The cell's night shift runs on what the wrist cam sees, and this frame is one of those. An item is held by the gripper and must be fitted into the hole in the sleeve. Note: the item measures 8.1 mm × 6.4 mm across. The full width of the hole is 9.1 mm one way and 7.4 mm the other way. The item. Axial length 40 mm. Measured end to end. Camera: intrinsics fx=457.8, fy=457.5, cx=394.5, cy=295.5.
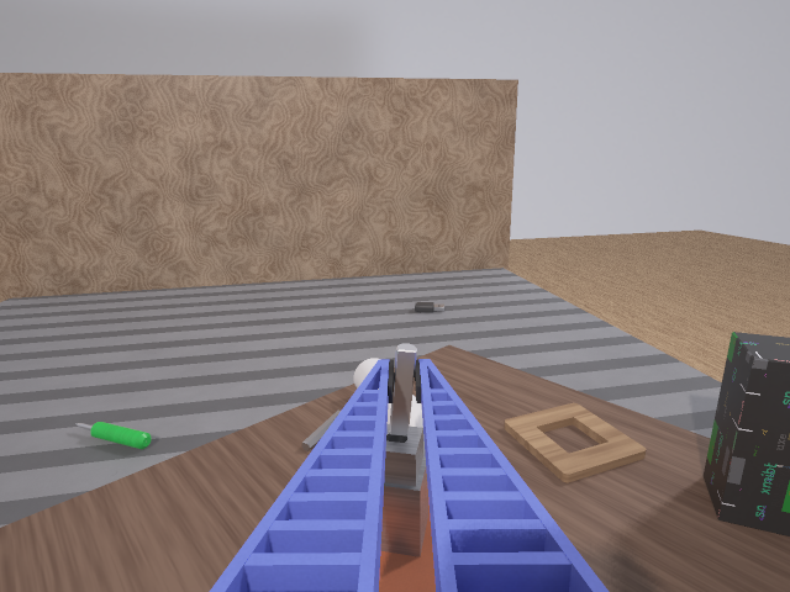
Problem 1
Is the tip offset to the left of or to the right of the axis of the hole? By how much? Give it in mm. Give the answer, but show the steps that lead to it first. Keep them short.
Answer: Tip at (398, 432), hole at (396, 437)
Gap along the axis ≈ 1.9 mm
Pushed straight in, it lands at (398, 436)
Its miss has a component of 2.3 px to the right
Scale that way ≈ 2.42 px/mm
Offset = 2.3 / 2.42 = 1.0 mm
Final answer: right, 1.0 mm

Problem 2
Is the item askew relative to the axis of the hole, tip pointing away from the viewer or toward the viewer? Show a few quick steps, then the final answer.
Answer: If it were straight, the item would be seen about 57° from end-on
It's seen about 51° from end-on
Its back end leans 57 - 51 = 6° toward the viewer, so its tip points away from the viewer
Final answer: away

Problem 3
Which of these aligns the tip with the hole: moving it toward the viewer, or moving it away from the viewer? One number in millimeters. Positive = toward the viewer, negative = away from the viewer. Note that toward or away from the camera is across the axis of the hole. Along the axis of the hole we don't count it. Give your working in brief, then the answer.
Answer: Tip at (398, 432), hole at (396, 437)
Gap along the axis ≈ 1.9 mm
Pushed straight in, it lands at (398, 436)
Its miss has a component of 1.4 px away from the viewer
Scale that way ≈ 1.39 px/mm
Offset = 1.4 / 1.39 = 1.0 mm
Final answer: 1.0

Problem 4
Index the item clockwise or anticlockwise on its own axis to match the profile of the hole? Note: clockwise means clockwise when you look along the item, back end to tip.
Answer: clockwise

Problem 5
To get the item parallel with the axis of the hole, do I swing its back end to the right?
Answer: no

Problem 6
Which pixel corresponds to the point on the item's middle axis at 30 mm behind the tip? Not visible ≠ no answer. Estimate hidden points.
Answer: (404, 370)

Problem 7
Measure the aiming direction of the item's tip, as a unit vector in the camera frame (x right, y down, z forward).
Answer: [-0.07, 0.92, 0.38]

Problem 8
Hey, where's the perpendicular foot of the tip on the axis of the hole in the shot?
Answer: (396, 433)
